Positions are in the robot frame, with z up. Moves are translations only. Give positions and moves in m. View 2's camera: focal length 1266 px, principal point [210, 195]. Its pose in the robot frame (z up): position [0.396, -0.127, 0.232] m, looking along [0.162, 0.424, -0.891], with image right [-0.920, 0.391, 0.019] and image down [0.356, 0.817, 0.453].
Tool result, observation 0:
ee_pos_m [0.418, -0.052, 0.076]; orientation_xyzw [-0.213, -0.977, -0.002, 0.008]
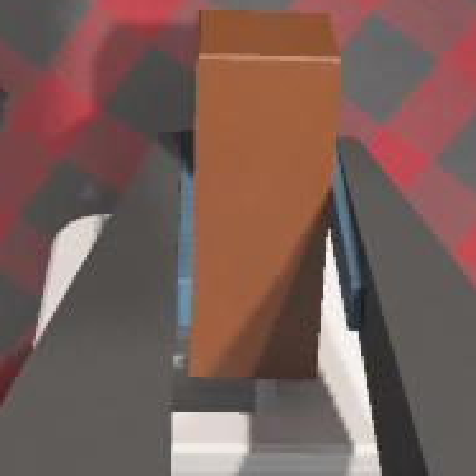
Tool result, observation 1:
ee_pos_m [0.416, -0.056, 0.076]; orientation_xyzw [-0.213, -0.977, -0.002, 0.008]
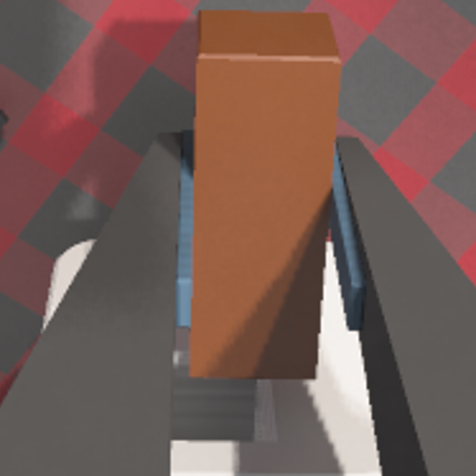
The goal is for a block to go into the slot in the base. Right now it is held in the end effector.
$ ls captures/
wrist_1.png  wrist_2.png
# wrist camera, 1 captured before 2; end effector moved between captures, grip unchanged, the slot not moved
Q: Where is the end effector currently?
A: [0.416, -0.056, 0.076]
